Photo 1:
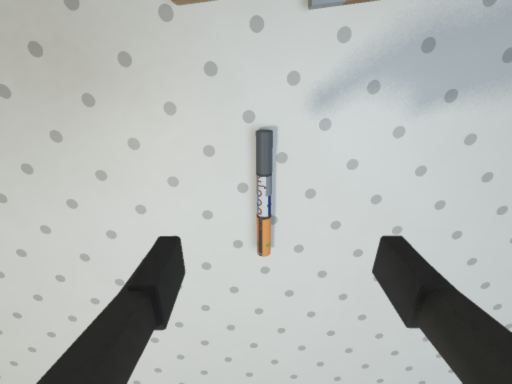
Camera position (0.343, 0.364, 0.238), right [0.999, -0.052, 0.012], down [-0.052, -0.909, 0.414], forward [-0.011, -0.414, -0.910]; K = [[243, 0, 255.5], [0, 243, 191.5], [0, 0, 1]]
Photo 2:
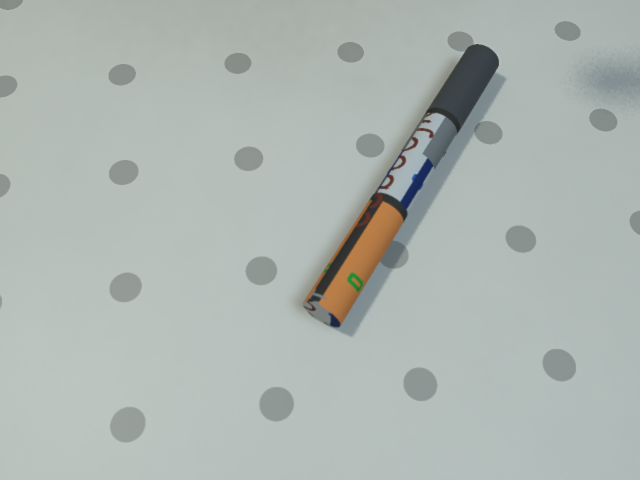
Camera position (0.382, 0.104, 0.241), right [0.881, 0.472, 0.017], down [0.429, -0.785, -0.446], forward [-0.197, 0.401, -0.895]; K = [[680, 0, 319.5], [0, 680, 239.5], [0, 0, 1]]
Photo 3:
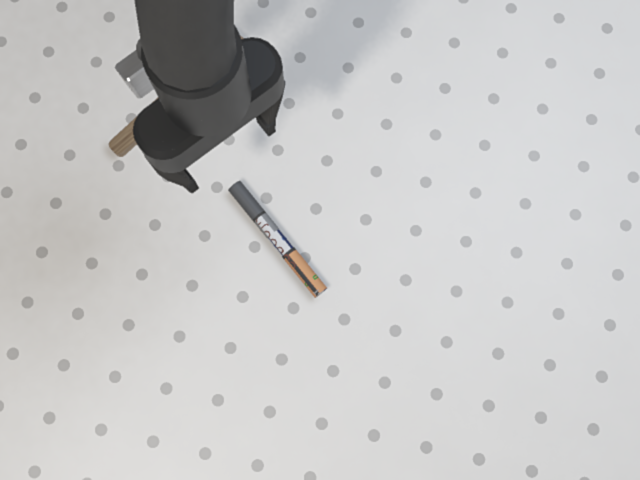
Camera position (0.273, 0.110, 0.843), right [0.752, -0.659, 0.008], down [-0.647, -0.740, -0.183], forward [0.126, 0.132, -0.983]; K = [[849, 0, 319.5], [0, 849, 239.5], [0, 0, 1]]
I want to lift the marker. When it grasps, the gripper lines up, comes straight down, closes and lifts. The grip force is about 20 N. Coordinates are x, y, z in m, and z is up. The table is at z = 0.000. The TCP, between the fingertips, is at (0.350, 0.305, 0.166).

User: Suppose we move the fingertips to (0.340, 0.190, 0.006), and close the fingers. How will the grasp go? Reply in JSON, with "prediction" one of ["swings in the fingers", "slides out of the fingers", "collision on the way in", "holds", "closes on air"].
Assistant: {"prediction": "holds"}

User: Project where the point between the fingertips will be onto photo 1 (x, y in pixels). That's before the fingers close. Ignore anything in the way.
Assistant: (258, 245)
